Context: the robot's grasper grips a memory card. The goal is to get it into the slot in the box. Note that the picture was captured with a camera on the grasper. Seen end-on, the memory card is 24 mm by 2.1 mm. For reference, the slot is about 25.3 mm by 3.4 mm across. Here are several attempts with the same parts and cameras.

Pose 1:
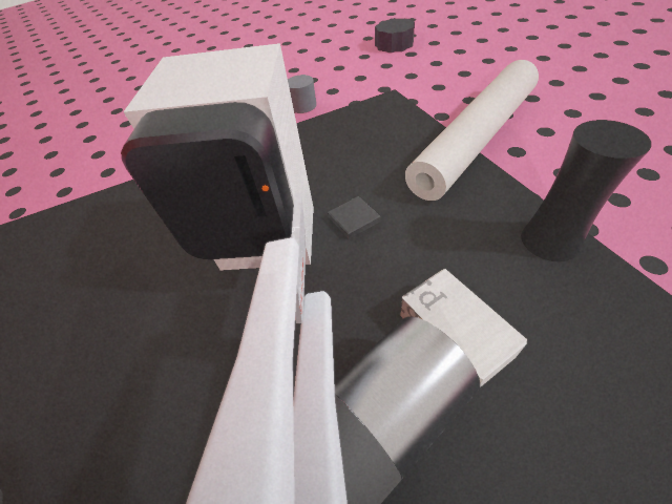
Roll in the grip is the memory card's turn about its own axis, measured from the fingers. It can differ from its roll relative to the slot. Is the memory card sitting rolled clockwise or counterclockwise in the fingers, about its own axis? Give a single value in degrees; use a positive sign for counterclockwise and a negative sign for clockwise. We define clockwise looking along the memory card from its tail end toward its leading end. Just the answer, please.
-18

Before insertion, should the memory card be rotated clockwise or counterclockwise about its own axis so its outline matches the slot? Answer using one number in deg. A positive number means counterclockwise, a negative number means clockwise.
6

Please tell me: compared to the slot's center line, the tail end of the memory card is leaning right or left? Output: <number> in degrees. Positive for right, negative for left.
1

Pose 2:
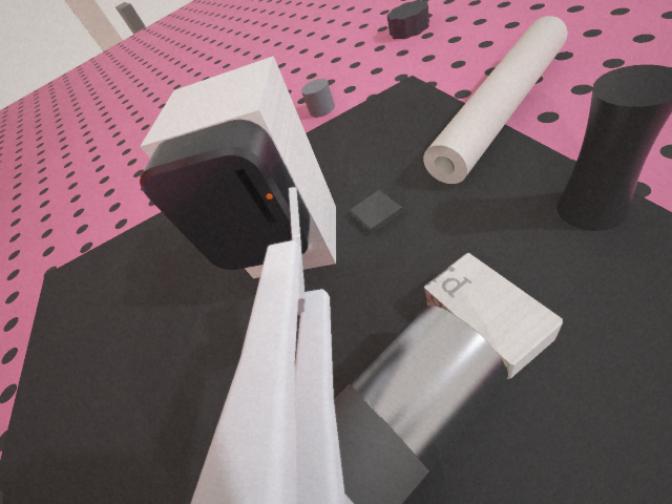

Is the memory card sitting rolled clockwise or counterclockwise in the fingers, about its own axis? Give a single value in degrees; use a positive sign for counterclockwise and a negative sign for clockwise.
-21

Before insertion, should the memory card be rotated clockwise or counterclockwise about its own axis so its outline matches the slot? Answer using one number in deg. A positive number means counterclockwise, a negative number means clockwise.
21

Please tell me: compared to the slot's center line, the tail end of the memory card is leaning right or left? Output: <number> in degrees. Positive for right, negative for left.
11

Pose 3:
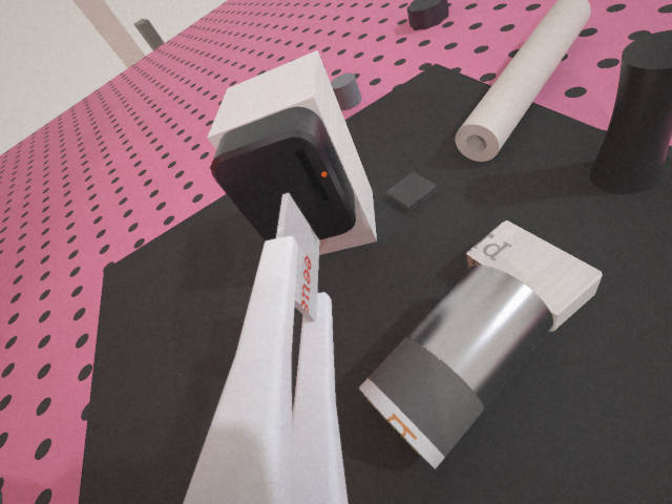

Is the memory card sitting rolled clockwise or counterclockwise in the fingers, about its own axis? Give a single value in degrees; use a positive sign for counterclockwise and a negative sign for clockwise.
4

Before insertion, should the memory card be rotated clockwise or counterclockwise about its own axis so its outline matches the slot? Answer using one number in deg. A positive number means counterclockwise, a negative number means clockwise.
0

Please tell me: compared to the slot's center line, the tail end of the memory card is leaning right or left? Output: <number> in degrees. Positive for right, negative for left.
0

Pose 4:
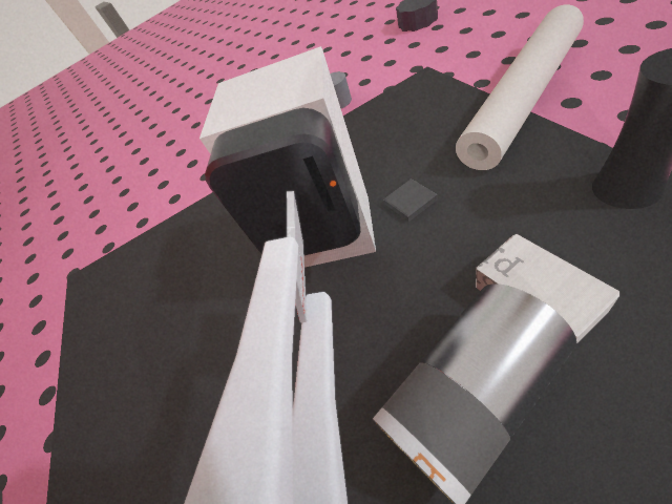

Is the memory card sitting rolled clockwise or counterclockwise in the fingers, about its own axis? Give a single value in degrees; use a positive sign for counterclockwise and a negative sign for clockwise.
-14

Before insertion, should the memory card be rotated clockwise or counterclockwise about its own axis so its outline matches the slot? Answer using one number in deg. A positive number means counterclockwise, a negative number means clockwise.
14

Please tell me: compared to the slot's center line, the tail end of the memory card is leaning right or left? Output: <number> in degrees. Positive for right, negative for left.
3

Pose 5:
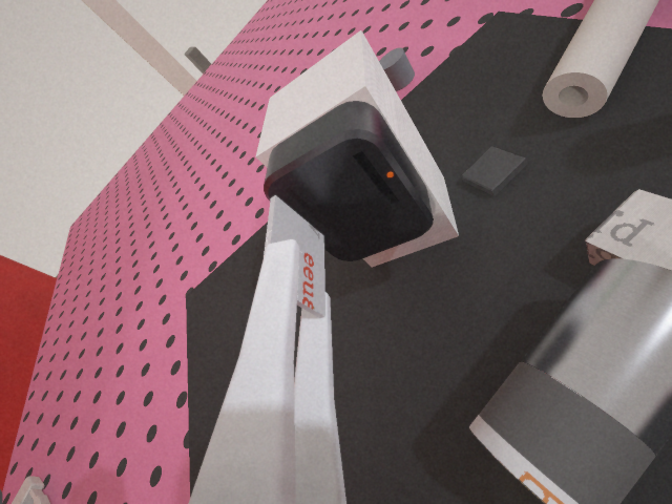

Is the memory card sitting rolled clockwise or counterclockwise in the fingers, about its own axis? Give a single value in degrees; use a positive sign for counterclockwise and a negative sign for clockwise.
20

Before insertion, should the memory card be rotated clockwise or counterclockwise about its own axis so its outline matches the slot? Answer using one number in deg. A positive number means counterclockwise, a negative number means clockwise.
-2

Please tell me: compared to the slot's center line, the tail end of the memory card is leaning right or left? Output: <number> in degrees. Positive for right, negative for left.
3
